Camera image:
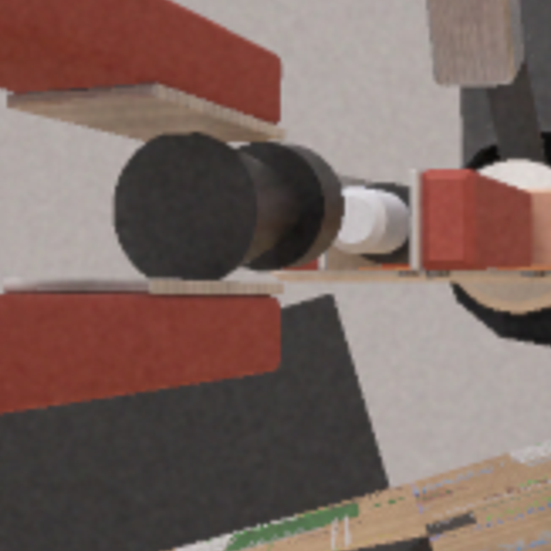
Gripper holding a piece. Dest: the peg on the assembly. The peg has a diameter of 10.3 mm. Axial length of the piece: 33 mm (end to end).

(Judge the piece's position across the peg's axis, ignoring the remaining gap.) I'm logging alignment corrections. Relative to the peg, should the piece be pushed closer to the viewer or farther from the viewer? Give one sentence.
It should be pushed closer to the viewer.
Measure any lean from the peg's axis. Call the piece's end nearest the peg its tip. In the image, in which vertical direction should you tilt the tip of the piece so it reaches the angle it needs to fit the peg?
Down
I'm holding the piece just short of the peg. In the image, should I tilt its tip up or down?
Down
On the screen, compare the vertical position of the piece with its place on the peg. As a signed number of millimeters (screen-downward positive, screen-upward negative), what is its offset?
-1.0 mm
